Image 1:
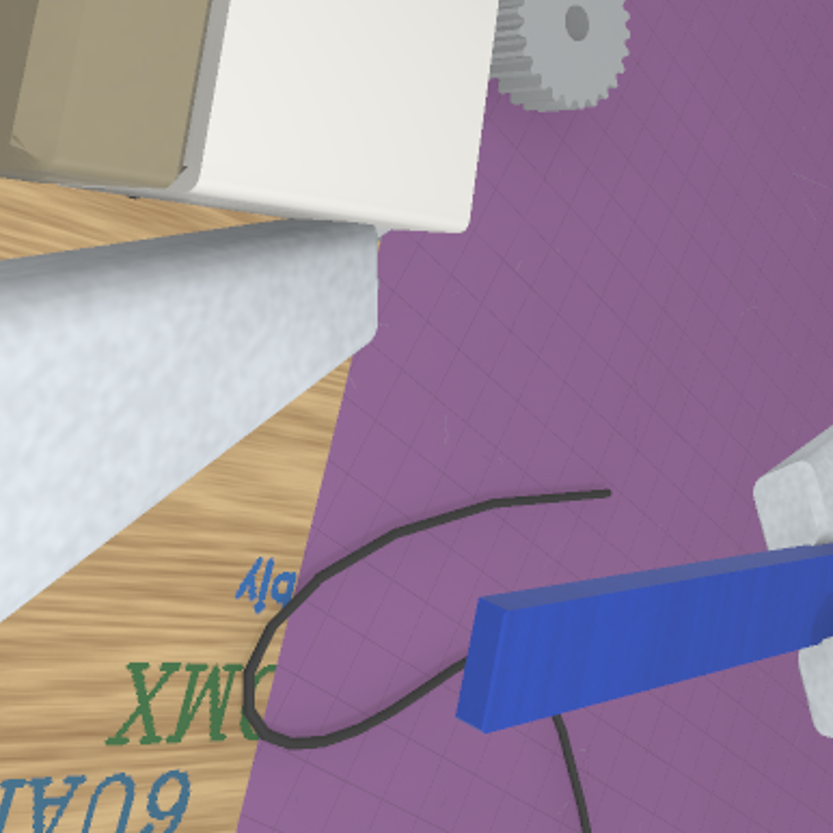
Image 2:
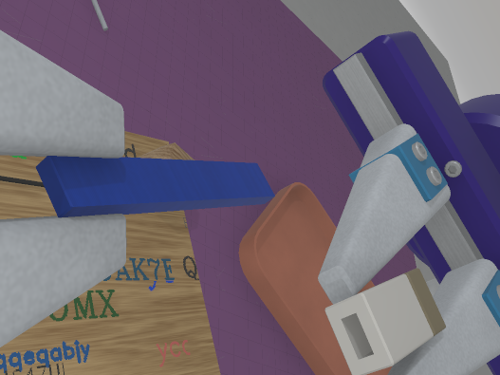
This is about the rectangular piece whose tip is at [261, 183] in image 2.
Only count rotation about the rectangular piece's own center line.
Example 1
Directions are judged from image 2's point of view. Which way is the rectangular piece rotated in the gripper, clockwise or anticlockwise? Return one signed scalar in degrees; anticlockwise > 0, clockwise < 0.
31.7
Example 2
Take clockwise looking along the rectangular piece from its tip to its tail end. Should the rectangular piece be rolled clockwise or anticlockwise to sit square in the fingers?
Anticlockwise
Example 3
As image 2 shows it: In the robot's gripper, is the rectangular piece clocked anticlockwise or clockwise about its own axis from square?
Anticlockwise
